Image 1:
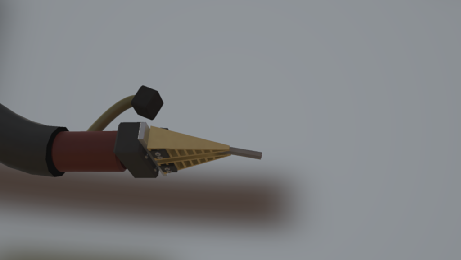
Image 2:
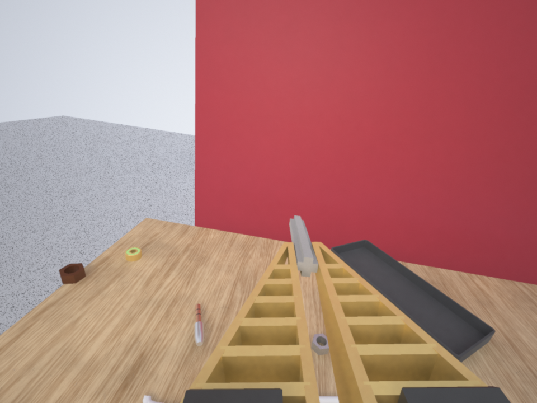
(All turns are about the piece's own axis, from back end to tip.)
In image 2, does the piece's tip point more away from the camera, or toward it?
Away
